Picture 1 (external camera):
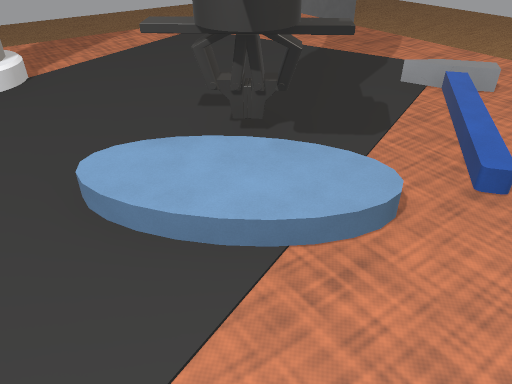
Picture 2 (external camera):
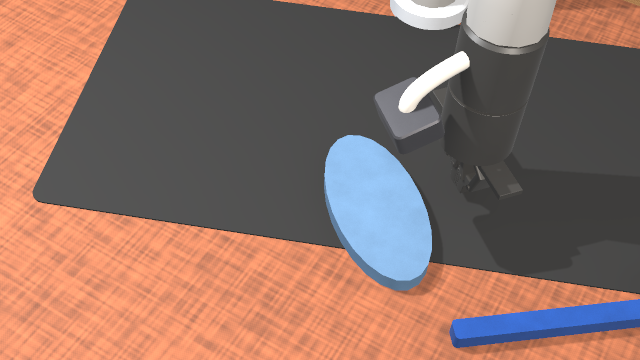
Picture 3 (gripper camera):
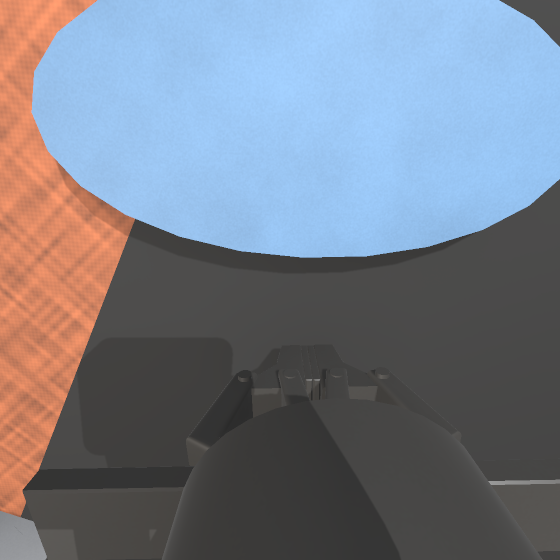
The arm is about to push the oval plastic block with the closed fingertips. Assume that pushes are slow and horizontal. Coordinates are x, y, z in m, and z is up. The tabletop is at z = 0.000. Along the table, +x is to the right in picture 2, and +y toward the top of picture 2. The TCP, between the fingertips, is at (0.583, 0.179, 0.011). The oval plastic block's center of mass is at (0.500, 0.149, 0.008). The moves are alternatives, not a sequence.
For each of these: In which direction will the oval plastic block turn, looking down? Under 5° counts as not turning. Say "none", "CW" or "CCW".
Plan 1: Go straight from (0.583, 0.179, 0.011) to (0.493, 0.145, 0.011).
none
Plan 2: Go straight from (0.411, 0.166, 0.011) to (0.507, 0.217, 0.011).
CW
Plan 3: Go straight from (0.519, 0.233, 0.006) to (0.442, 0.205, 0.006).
CCW
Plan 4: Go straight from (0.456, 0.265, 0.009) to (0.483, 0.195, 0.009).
none
